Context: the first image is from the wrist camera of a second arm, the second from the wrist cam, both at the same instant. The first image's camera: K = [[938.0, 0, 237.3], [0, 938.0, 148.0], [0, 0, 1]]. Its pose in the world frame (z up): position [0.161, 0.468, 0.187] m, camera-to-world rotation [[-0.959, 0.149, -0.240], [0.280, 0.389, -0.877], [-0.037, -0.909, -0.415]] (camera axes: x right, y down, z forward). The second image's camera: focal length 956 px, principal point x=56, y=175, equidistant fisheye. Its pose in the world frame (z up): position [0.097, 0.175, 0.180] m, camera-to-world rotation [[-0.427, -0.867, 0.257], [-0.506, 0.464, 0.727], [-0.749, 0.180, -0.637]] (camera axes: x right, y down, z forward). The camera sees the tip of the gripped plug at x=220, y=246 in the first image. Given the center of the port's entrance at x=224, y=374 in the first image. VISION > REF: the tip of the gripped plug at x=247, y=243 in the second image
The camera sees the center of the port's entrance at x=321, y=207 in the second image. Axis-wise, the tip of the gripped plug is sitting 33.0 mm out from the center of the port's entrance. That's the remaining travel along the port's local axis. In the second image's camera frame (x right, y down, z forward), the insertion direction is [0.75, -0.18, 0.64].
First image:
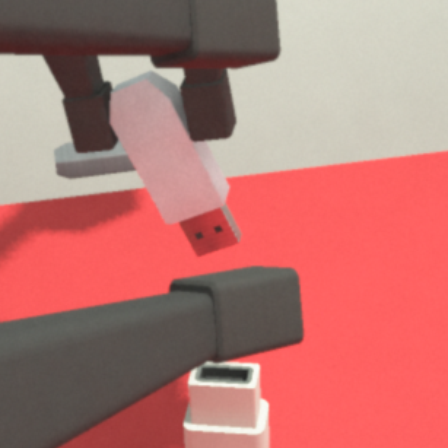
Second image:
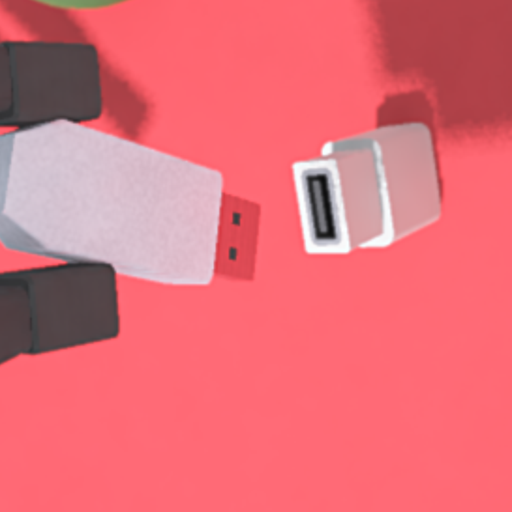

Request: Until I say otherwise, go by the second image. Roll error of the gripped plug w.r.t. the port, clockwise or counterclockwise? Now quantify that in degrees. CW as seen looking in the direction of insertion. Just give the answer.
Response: Clockwise, 0.1°
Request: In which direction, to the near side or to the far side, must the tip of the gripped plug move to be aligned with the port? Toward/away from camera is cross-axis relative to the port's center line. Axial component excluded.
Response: Far side
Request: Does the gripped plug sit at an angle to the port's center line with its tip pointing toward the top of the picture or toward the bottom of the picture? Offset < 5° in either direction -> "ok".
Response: Down
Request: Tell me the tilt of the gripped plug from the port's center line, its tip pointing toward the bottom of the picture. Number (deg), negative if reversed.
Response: 22.7
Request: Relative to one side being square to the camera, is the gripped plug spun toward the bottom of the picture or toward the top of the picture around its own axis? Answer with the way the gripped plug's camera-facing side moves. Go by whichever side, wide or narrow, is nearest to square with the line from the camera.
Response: Up
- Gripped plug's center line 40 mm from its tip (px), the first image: x=146, y=109
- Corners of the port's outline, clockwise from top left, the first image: x=201, y=366, x=249, y=369, x=247, y=381, x=198, y=378
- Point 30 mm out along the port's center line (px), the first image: x=218, y=274
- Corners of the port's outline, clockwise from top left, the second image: x=305, y=175, x=327, y=173, x=337, y=239, x=315, y=240
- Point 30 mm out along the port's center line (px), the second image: x=220, y=245
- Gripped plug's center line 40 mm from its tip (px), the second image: x=44, y=187
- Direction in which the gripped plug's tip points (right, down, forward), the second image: [0.77, 0.22, 0.60]
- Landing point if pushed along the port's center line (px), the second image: x=357, y=200
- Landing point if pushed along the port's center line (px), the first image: x=225, y=354
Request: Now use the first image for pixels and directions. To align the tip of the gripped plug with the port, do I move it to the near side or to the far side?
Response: Near side
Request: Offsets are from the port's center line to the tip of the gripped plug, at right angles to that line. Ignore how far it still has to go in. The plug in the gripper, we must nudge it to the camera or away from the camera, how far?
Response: To the camera, 8 mm.
